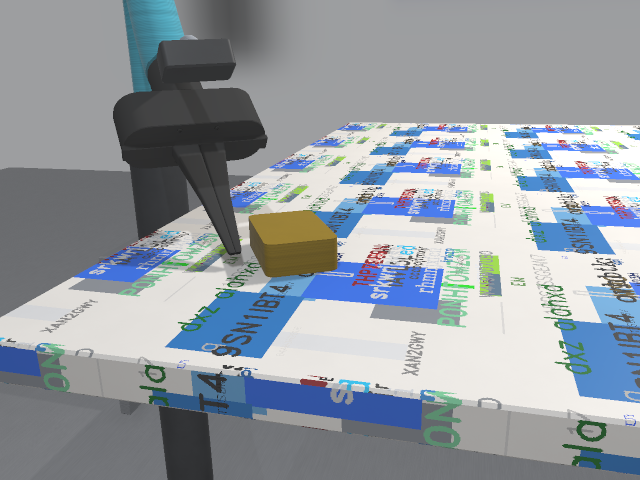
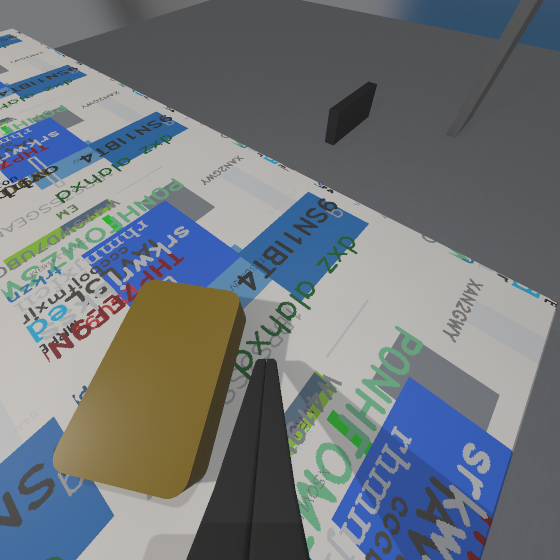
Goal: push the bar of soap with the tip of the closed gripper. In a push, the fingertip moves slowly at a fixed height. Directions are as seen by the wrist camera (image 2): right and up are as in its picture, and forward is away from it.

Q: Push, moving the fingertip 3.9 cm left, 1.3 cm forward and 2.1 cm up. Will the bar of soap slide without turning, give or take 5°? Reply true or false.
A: false
